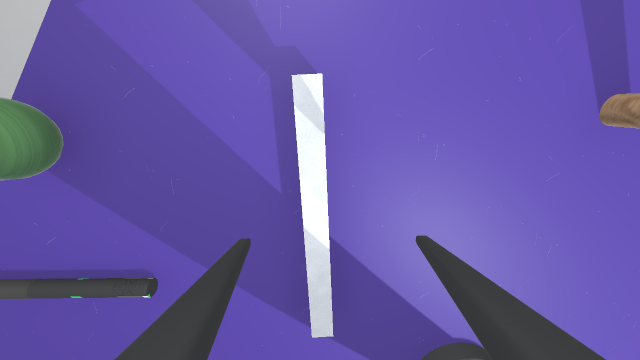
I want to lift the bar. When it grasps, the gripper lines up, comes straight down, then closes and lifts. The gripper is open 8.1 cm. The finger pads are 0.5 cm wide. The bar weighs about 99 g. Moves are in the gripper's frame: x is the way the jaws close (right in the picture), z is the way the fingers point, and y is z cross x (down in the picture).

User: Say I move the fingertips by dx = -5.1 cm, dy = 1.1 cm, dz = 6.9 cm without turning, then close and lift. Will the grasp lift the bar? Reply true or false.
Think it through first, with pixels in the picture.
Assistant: Open fingertips: (205, 205) and (313, 204)
Their height above the table: 2.0 cm
Way in: a finger hits the bar at (314, 210).
Answer: false

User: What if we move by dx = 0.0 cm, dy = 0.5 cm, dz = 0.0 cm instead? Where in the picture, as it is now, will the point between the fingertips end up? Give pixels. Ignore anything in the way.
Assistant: (333, 249)

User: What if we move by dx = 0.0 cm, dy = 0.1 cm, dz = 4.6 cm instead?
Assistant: (328, 204)

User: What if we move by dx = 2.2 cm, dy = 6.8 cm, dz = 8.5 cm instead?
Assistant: (349, 255)

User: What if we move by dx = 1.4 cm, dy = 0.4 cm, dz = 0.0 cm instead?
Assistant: (361, 246)

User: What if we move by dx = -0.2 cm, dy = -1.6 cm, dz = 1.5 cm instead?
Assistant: (328, 198)

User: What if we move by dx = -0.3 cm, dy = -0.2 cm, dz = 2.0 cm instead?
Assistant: (325, 218)

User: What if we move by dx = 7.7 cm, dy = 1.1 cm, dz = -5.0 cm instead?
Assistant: (586, 351)
